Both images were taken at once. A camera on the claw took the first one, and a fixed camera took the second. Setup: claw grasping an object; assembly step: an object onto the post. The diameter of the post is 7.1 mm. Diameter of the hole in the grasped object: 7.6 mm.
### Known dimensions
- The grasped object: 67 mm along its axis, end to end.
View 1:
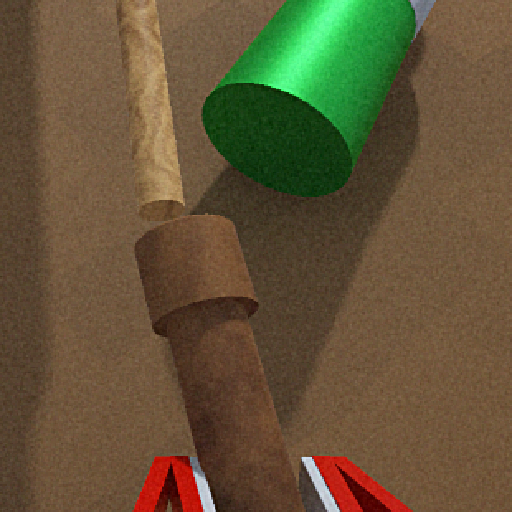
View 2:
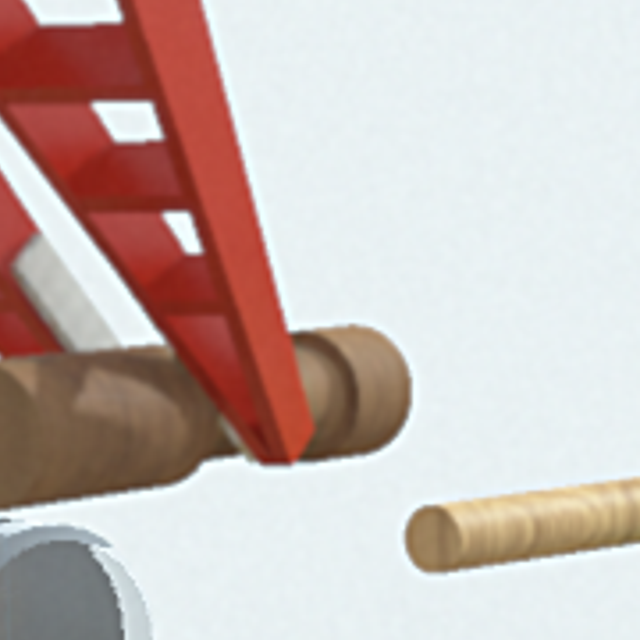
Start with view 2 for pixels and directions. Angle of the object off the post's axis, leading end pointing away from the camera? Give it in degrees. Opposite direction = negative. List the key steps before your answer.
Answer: Leading end at (356, 390)
50 mm back along its center line: (82, 425)
If it were straight, that would be at (30, 424)
The difference has a component of 48.9 px toward the camera
At about 8.58 px/mm, that's 48.9 / 8.58 = 5.7 mm
Its back end leans asin(5.7 / 50) = 7° that way, so its leading end points away from the camera
Answer: 7
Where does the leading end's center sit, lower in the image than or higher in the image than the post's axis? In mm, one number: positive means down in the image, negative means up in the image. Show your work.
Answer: Leading end at (356, 390), post at (432, 539)
Gap along the axis ≈ 12.1 mm
Pushed straight on, it lands at (428, 382)
Its miss has a component of 156.3 px up in the image
Scale that way ≈ 10.06 px/mm
Offset = 156.3 / 10.06 = 15.5 mm
Answer: -15.5
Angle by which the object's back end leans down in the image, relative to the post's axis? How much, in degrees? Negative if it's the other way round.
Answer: 1
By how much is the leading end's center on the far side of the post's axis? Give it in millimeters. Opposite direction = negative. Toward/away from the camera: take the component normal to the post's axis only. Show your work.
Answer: View 2: leading end at (356, 390), post at (432, 539)
View 1: leading end at (183, 237), post at (161, 210)
Let g be the gap along the axis, d the offset away from view 2's camera, and s the offset downward in view 2
s ≈ -15.5 mm
In view 2 it looks 5.3 mm out along the axis: 0.58 g + 0.81 d + 0.02 s = 5.3
In view 1 it looks 3.7 mm out along the axis: 0.89 g - 0.02 d + 0.46 s = 3.7
Solving: g = 12.1 mm, d = -1.8 mm
Answer: -1.8
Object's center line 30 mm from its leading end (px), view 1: (249, 483)
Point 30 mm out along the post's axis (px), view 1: (186, 411)
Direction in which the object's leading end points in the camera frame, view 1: [-0.16, -0.86, 0.49]
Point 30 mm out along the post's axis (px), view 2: (250, 565)
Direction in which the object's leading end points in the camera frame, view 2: [0.56, -0.11, 0.82]
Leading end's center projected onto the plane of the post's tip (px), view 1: (172, 156)
